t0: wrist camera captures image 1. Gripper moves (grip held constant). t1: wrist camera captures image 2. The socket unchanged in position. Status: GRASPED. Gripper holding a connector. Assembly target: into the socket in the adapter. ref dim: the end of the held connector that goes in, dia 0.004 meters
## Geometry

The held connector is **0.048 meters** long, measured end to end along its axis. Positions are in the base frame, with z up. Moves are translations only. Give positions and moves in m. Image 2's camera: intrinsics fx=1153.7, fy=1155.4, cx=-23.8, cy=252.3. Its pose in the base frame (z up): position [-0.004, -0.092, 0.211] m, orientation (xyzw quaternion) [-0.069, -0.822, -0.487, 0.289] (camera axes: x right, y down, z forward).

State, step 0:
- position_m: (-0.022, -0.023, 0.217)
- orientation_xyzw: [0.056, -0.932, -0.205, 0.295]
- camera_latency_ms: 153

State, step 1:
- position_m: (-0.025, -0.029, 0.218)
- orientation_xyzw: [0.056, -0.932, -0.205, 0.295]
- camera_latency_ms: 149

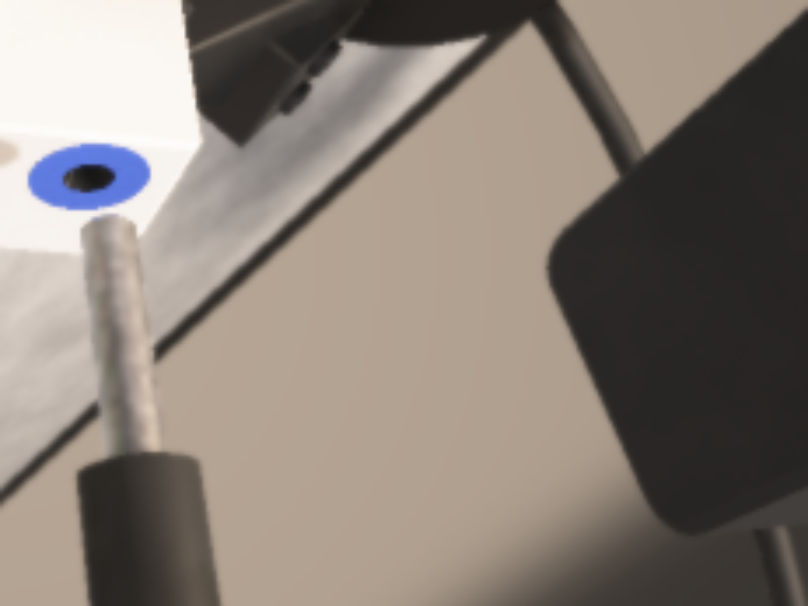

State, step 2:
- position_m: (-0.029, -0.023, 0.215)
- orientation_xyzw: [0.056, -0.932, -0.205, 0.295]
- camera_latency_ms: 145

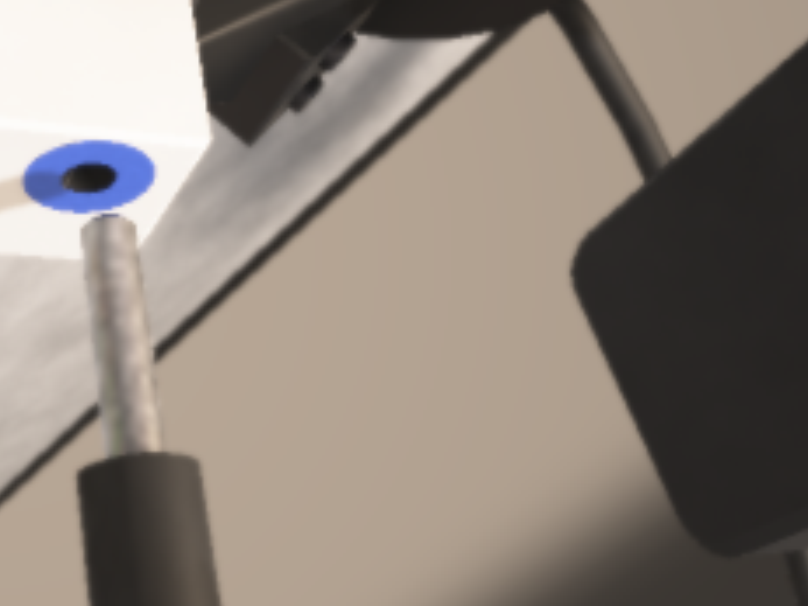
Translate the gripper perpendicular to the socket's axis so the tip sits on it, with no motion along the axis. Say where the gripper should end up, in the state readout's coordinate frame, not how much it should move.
(-0.028, -0.022, 0.215)
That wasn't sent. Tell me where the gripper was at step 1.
(-0.025, -0.029, 0.218)
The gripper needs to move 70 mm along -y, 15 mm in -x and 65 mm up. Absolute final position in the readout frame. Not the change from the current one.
(-0.044, -0.093, 0.280)
